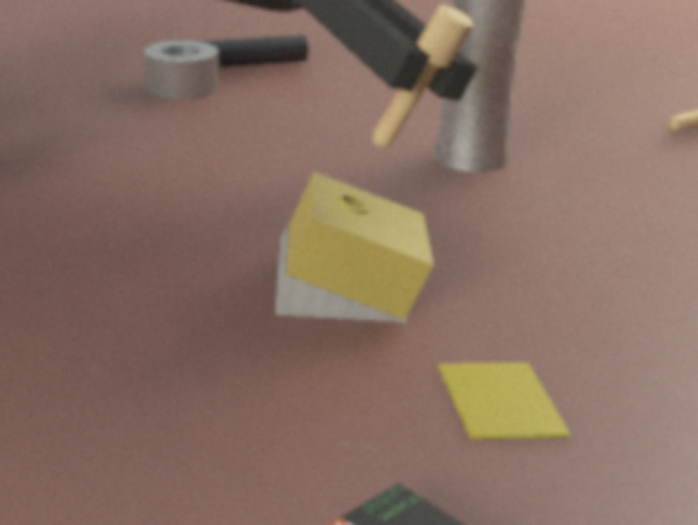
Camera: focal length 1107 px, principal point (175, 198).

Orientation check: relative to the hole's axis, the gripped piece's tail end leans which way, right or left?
Right
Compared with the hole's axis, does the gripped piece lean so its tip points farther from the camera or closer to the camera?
Farther
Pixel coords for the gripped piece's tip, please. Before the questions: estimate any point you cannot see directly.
(378, 145)
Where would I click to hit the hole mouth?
(353, 201)
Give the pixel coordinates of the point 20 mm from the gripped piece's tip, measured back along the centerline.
(415, 82)
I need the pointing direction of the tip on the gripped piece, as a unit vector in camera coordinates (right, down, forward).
[-0.39, 0.77, 0.51]
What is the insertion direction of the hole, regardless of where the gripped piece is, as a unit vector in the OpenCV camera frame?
[-0.34, 0.85, 0.41]
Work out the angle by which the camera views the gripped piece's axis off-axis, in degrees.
67
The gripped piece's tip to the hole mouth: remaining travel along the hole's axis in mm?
17.2 mm
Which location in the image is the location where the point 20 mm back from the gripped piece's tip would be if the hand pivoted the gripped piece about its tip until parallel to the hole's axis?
(410, 77)
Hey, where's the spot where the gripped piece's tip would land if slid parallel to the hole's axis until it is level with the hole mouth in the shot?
(352, 200)
